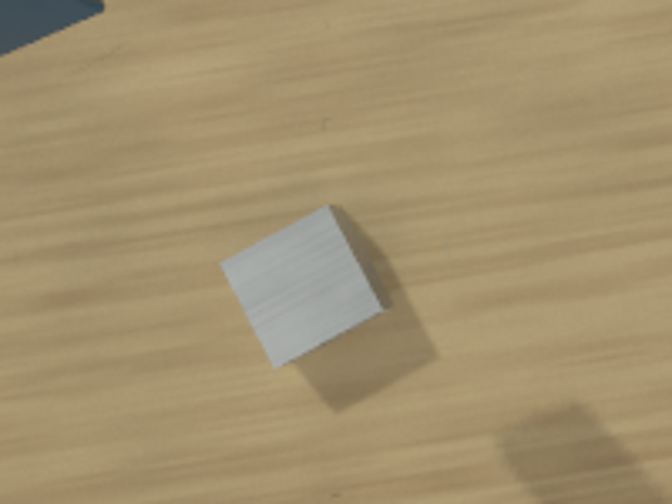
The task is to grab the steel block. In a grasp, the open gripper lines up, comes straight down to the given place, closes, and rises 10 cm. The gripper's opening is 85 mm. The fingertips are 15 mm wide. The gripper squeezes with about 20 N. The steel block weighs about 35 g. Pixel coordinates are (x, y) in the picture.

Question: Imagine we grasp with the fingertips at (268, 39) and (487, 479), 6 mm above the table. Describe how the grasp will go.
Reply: It's held firmly, and lifts cleanly.
